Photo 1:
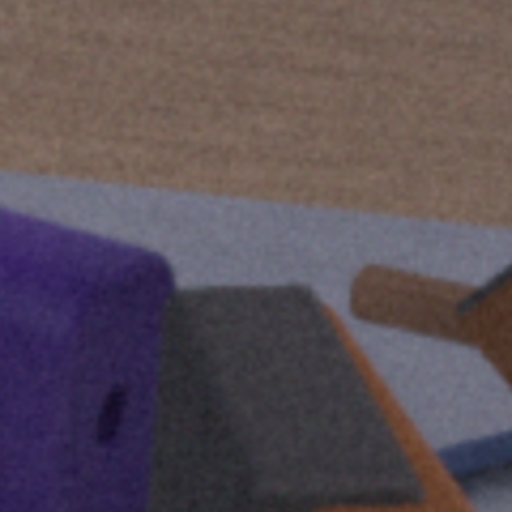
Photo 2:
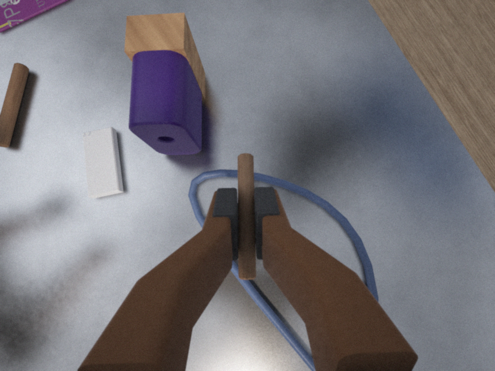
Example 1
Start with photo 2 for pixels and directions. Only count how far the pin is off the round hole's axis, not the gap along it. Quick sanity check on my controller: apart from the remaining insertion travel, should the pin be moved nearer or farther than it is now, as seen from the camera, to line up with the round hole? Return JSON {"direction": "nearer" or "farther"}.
{"direction": "farther"}

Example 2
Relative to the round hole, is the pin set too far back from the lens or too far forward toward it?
Too far forward toward the lens, 17 mm.

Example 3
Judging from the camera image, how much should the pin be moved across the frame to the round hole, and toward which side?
41 mm toward the left

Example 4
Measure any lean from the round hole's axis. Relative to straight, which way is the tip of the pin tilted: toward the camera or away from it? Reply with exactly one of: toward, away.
away

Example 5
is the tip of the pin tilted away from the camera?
yes
